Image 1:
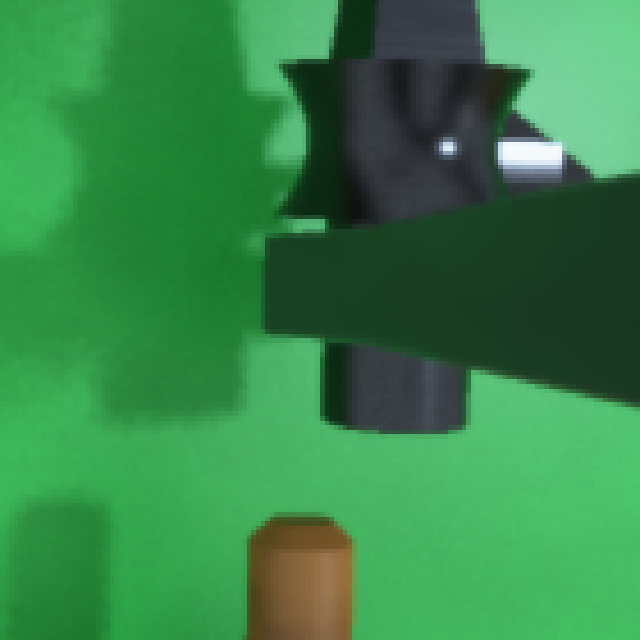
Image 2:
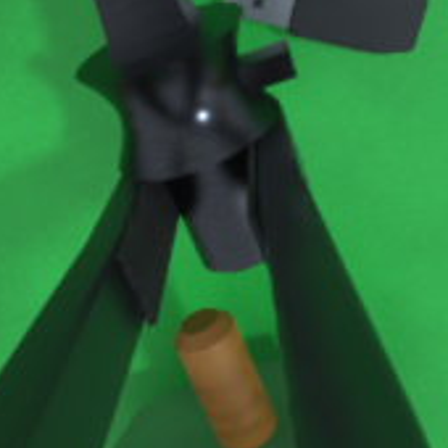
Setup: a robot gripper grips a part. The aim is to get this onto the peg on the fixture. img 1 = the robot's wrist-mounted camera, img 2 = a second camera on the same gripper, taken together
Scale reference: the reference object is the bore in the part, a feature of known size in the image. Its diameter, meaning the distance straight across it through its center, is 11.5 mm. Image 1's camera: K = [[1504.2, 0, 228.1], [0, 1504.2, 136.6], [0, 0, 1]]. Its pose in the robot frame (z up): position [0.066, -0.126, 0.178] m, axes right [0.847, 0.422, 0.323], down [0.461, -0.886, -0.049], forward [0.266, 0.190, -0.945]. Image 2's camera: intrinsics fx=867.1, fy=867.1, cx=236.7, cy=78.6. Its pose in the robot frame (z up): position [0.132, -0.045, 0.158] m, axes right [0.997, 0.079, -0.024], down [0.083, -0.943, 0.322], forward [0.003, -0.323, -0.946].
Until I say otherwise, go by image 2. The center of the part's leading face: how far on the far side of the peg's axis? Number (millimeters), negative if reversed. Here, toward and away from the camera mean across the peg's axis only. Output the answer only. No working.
0.3
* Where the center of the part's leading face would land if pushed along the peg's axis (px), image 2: (264, 289)
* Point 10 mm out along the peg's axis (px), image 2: (176, 270)
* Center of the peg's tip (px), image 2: (199, 320)
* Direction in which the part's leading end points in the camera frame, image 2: [0.35, 0.88, 0.33]
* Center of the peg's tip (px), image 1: (301, 519)
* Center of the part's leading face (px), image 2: (245, 244)

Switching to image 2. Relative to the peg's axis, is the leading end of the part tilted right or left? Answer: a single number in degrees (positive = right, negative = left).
1
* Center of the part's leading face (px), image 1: (393, 422)
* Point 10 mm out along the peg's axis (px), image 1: (304, 418)
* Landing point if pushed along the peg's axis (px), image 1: (391, 509)

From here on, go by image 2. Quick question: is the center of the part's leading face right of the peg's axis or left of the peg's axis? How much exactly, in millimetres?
Right, 11.8 mm

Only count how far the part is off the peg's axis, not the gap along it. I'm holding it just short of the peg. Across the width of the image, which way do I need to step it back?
To the left.

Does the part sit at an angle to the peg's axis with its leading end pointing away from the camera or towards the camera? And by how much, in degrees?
Away, 2 degrees

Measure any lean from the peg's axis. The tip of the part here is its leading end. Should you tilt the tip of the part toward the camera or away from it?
toward
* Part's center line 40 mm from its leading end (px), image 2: (151, 23)
